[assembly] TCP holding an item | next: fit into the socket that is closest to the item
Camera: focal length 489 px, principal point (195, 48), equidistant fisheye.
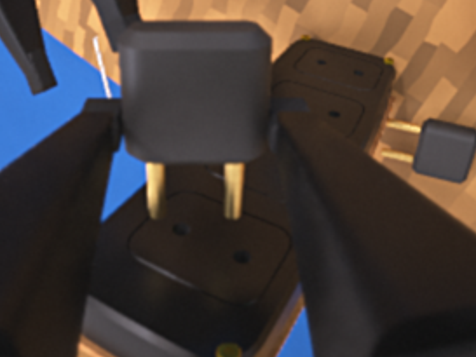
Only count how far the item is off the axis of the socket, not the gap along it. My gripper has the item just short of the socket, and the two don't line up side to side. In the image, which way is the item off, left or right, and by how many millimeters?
Left, 4.8 mm
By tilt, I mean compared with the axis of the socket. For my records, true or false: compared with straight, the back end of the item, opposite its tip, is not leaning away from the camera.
False
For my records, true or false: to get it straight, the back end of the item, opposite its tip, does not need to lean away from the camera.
True
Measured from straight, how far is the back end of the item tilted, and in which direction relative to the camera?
5°, away from the camera
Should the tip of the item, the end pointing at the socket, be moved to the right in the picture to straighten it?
No
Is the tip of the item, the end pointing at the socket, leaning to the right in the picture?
Yes
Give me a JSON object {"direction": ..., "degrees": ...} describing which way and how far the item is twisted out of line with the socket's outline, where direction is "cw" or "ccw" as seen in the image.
{"direction": "ccw", "degrees": 31}
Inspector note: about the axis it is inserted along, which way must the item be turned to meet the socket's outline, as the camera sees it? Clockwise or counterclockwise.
clockwise
